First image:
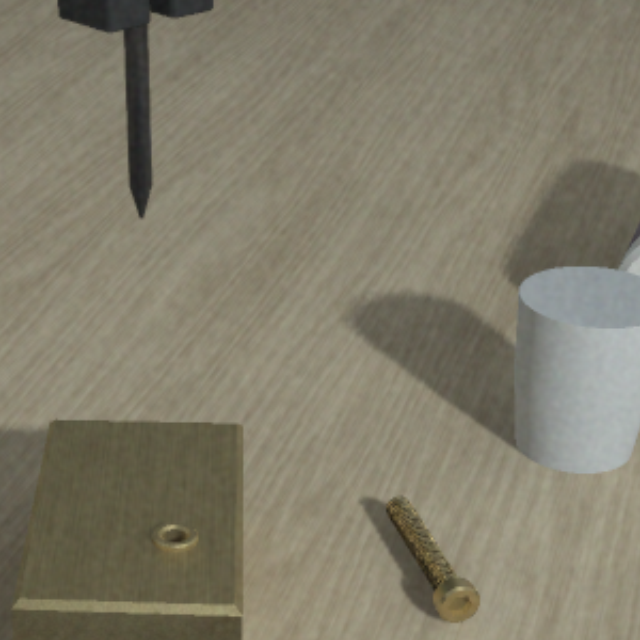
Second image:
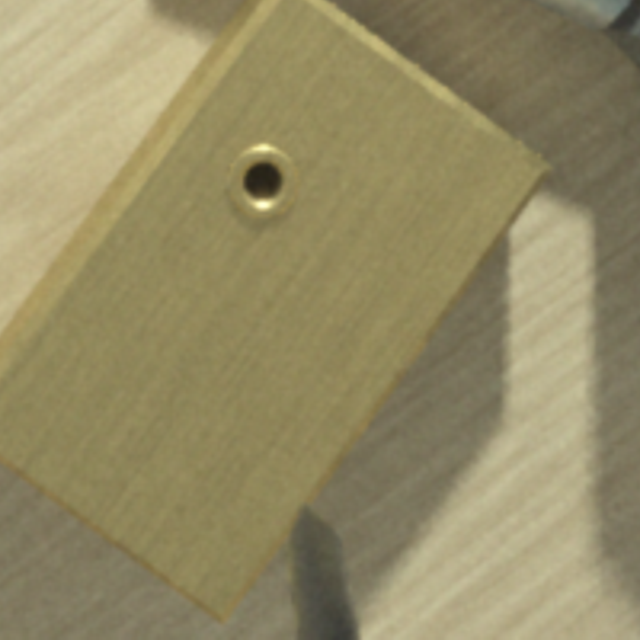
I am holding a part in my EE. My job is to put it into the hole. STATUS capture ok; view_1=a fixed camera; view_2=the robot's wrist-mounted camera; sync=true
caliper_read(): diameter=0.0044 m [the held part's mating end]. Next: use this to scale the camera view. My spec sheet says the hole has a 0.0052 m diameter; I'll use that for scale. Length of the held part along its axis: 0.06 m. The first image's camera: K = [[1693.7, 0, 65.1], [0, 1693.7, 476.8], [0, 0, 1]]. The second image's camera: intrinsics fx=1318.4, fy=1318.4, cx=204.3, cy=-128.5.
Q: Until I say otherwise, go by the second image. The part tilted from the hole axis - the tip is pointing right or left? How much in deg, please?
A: Left, 0.1 degrees

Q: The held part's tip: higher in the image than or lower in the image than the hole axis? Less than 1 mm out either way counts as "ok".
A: Lower

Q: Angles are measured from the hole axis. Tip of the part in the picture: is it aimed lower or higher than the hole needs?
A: higher
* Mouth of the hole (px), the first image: [174, 533]
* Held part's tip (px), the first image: [141, 218]
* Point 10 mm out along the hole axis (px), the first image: [175, 491]
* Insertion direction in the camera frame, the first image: [0.03, 0.86, 0.51]
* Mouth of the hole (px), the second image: [263, 182]
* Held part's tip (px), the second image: [305, 505]
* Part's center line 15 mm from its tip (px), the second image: [325, 614]
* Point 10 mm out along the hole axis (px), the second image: [267, 200]
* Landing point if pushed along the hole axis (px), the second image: [261, 275]
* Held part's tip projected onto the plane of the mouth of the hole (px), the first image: [143, 507]
